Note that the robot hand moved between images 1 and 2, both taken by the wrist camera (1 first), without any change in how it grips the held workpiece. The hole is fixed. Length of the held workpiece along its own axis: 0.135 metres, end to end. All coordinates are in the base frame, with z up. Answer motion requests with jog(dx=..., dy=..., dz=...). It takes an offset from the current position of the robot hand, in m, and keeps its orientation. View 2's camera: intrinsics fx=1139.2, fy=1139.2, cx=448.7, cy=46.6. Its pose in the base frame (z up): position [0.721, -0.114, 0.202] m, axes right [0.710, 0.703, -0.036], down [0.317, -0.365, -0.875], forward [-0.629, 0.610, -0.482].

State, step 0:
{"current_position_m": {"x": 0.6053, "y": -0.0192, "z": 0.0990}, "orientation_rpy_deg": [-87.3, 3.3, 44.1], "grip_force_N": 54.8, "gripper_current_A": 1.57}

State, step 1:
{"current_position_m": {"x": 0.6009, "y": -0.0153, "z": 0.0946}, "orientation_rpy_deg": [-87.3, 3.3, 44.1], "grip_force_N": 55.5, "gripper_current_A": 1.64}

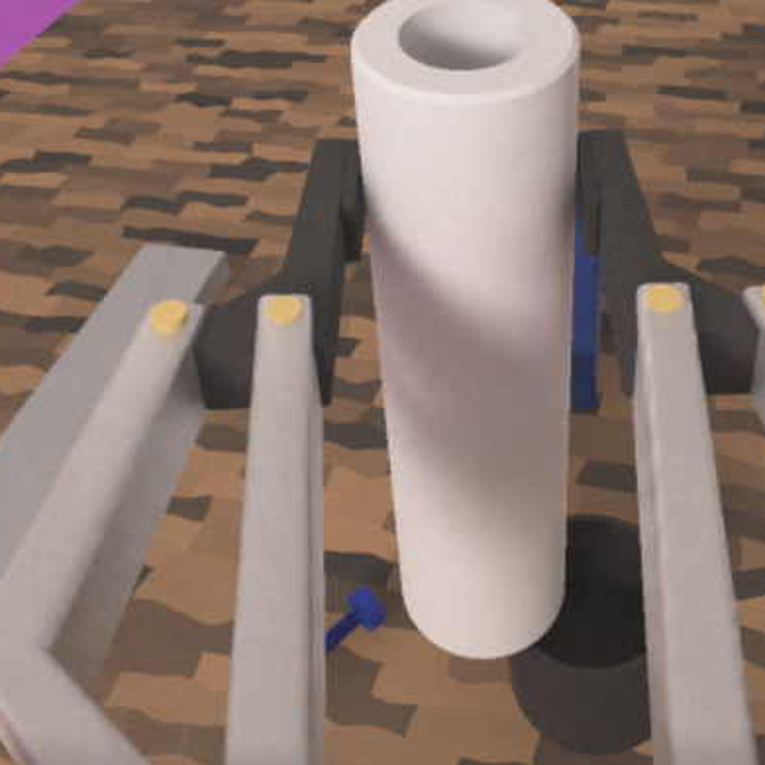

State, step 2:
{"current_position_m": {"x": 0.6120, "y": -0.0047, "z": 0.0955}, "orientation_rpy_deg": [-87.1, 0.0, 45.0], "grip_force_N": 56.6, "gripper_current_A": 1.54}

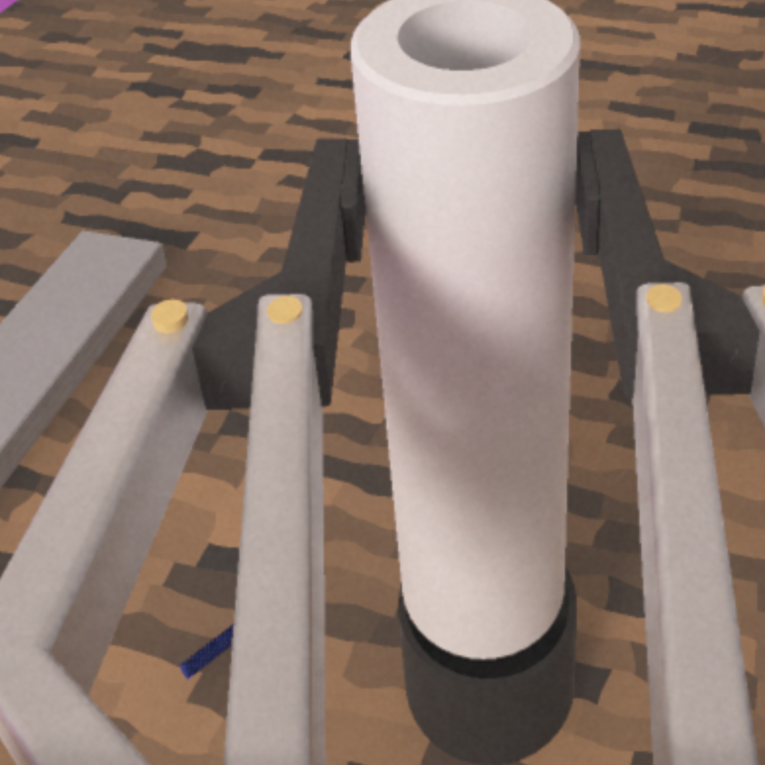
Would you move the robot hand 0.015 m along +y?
jog(dx=0.0000, dy=0.0150, dz=0.0000)
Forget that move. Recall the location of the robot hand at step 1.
{"x": 0.6009, "y": -0.0153, "z": 0.0946}
